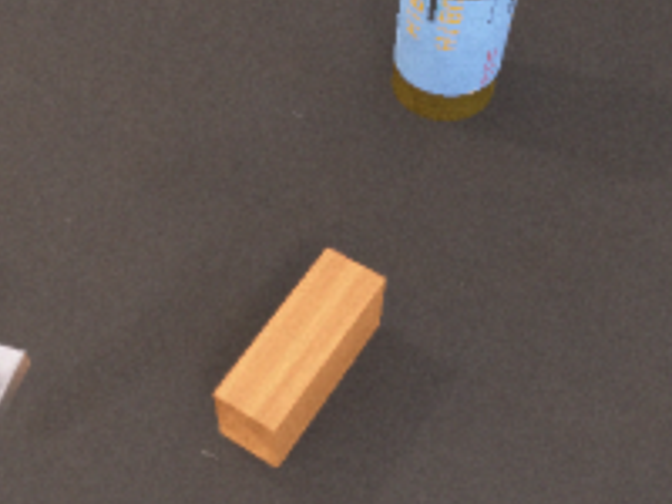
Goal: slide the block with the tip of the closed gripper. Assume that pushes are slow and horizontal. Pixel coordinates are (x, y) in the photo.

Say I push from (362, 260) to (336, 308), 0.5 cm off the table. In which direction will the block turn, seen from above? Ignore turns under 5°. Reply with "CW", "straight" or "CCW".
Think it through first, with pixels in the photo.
In the photo, it goes mostly down.
The center of mass is at (302, 356). Projected to the push's height, it's at (302, 370).
The push's line passes through the center of mass.
Pushing down, through the center of mass, slides it with almost no turn.
Answer: straight
